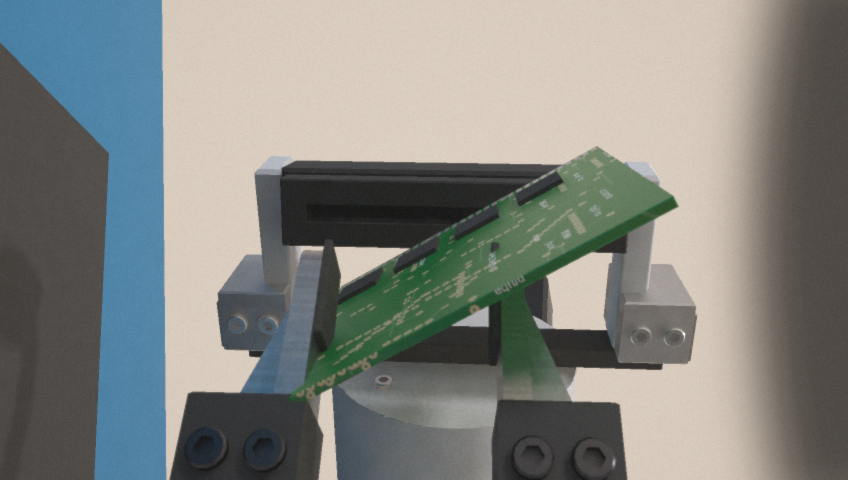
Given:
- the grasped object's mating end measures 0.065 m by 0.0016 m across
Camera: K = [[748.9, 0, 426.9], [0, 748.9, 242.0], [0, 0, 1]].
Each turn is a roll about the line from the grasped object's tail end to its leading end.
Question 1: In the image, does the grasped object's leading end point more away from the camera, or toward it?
away
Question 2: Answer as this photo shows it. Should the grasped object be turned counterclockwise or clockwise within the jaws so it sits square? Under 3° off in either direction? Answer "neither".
clockwise
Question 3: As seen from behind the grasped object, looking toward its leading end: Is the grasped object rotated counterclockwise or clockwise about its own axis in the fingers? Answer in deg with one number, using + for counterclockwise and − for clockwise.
+30
